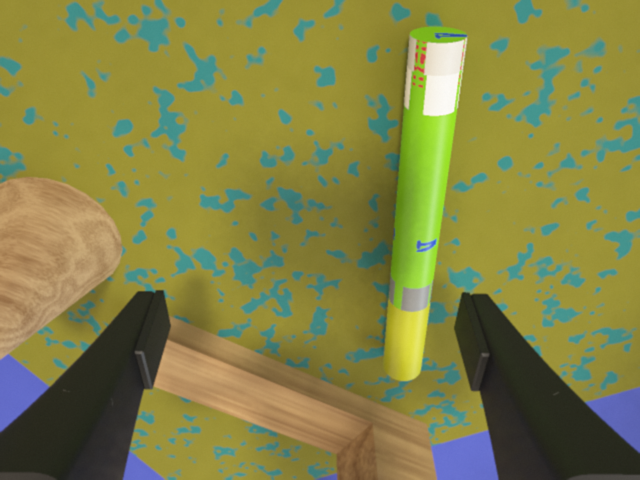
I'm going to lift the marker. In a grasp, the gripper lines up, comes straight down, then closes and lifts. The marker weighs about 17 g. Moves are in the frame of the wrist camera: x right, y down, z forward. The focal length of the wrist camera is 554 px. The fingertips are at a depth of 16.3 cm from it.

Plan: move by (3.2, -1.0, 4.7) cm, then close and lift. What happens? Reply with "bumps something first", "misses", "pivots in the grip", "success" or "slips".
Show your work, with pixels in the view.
Open fingertips: (286, 266) and (510, 268)
Their height above the table: 0.6 cm
Way in: clear.
The fingers overlap it by 1.0 cm from their tips.
Width at the pads: 1.5 cm
Once gripped, the pads press on it head-on.
Weight: about 17 g
Center of mass: (416, 236), 1.7 cm horizontally from the middle of where it's gripped
The pads can hold that.
Answer: success
